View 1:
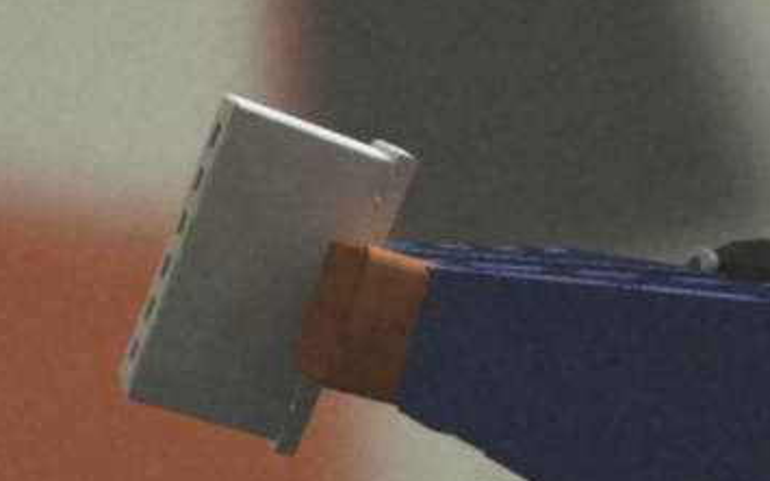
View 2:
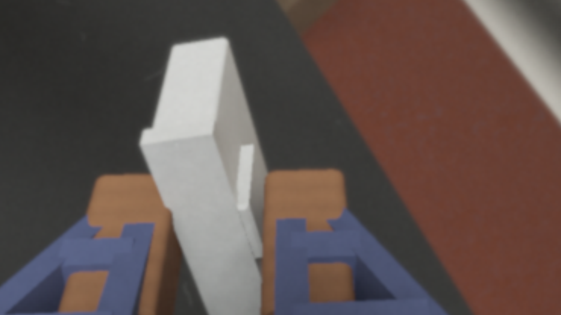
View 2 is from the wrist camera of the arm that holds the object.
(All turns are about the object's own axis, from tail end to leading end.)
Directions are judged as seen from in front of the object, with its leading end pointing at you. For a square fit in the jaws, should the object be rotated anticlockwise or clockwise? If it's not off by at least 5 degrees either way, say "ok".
Anticlockwise
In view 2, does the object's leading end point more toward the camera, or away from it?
Away
